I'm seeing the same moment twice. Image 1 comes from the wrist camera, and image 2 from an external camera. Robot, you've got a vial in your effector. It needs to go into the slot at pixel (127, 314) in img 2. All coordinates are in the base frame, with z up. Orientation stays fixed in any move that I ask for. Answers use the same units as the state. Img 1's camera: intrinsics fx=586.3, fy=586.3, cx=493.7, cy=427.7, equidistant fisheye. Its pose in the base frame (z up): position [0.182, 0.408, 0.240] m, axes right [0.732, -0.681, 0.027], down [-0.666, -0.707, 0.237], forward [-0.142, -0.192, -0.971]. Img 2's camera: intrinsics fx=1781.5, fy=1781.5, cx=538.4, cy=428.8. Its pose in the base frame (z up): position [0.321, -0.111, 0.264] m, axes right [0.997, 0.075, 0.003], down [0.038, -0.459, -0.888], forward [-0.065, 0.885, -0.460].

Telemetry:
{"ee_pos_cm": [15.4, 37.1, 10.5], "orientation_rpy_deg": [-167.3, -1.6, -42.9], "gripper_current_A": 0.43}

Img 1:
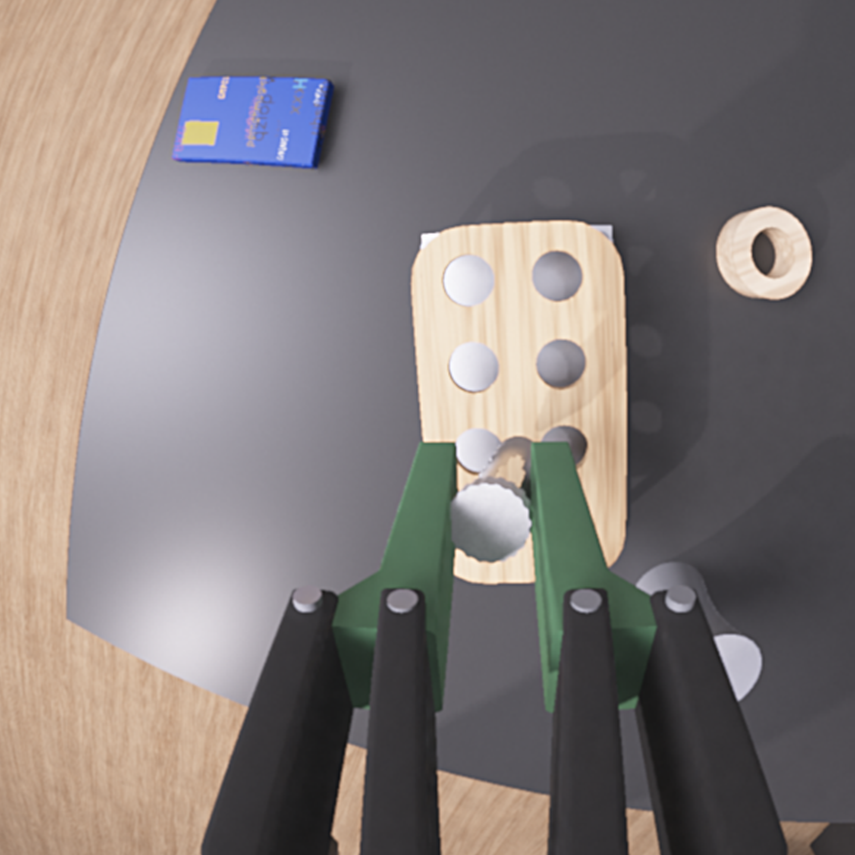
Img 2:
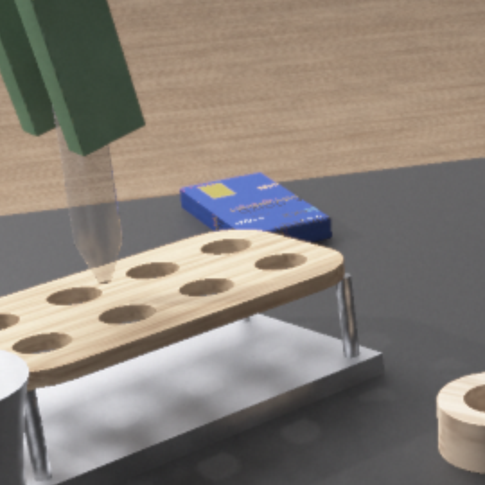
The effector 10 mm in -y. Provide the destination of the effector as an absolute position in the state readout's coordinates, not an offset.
[15.4, 36.1, 10.5]
